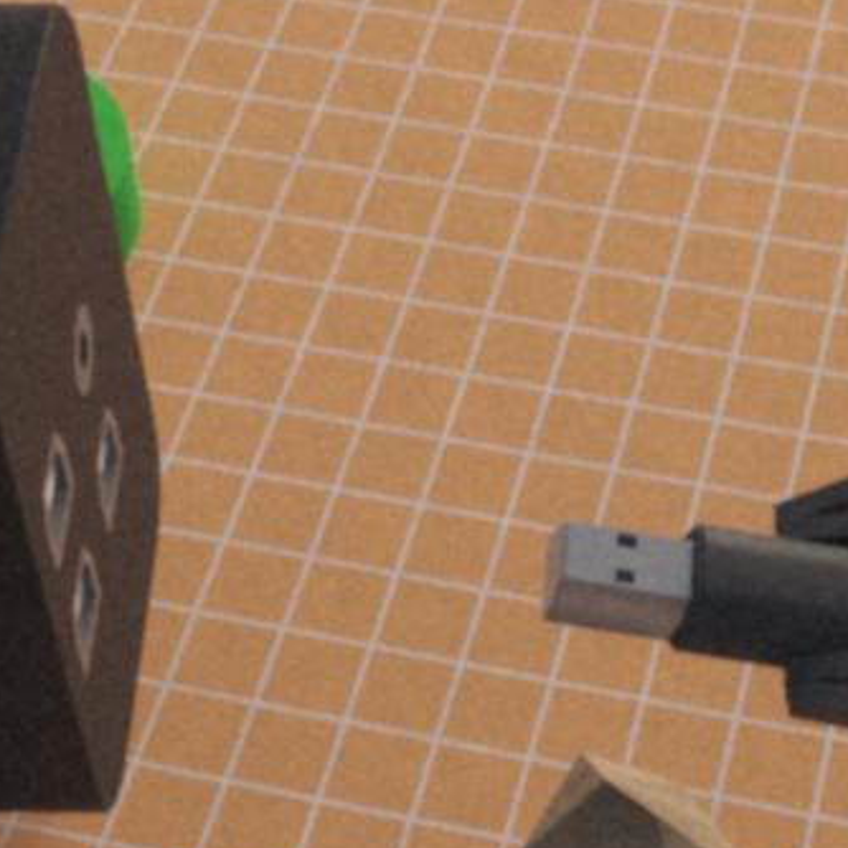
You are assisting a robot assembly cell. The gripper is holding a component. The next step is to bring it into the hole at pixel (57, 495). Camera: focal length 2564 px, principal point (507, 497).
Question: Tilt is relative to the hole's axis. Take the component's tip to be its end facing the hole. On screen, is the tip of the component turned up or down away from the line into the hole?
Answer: up
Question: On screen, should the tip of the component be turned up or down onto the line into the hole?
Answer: down
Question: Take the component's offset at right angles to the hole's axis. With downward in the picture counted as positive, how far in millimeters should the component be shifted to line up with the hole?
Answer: -6 mm
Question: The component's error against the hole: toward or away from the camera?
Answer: Toward
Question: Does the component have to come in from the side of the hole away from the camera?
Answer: No
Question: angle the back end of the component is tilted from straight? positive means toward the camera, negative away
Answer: -12.5°
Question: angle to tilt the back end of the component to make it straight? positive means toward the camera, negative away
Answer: +12.5°
